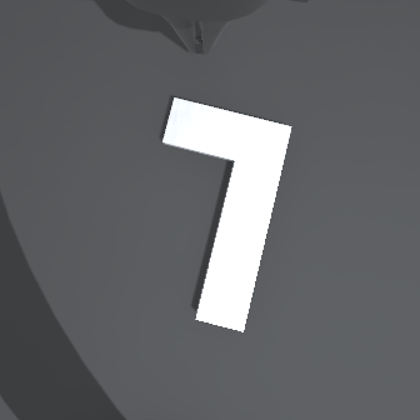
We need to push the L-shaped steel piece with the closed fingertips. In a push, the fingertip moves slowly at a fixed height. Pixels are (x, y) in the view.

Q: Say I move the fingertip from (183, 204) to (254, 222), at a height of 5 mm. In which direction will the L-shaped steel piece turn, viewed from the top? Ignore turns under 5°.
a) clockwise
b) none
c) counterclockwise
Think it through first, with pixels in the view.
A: In the view, it goes mostly right.
The center of mass is at (233, 195).
The push's line passes below the center of mass.
Pushing right, below the center of mass, turns it counterclockwise.
Answer: c
